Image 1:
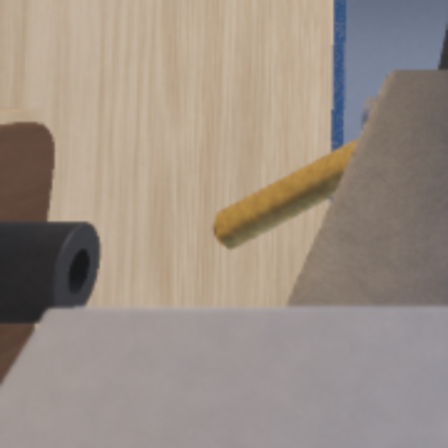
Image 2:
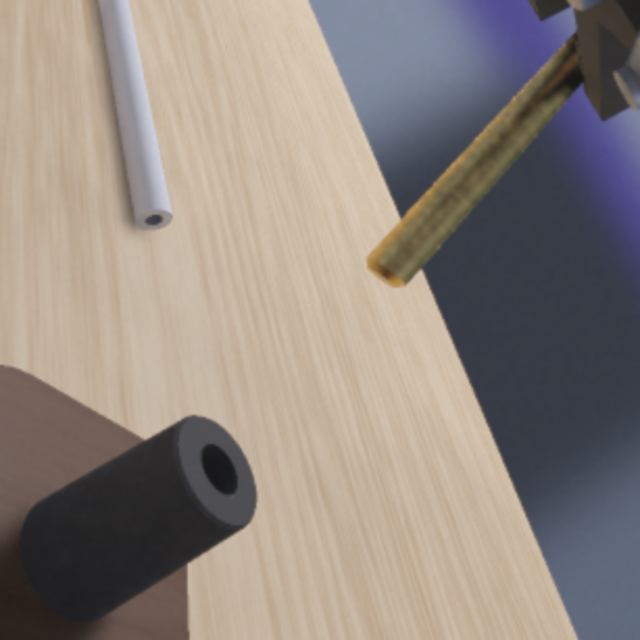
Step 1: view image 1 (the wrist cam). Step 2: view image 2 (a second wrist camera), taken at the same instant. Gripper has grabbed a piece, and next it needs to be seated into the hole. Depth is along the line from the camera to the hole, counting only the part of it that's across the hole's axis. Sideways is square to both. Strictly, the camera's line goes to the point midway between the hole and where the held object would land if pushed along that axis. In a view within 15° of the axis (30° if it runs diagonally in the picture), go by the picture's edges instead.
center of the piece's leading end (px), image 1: x=220, y=233
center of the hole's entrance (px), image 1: x=78, y=271
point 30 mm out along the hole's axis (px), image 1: x=255, y=271
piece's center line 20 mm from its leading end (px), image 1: x=330, y=175
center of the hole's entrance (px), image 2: x=219, y=469
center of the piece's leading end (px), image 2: x=380, y=277
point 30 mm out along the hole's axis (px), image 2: x=447, y=332
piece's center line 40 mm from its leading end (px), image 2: x=562, y=75
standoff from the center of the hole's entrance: 26.3 mm
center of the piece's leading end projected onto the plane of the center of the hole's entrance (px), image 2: x=175, y=393
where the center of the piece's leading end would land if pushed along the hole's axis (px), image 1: x=60, y=232

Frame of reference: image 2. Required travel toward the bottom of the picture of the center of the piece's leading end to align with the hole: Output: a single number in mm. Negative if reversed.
10.9

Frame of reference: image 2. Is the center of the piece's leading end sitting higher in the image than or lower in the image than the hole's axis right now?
higher

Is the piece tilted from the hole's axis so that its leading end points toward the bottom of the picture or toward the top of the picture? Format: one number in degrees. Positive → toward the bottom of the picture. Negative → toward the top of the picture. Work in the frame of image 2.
22

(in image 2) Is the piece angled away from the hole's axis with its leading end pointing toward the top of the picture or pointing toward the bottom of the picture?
down

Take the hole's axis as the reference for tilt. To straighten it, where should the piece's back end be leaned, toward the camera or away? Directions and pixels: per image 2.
It should be leaned toward the camera.

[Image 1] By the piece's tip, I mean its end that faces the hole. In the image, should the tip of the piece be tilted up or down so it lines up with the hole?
up
